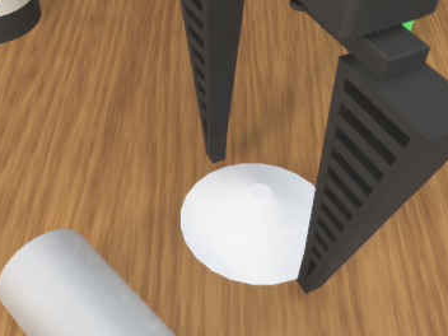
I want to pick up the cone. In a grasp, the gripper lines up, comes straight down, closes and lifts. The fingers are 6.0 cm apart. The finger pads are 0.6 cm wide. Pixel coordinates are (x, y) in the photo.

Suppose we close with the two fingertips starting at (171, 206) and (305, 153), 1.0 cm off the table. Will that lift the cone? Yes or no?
No
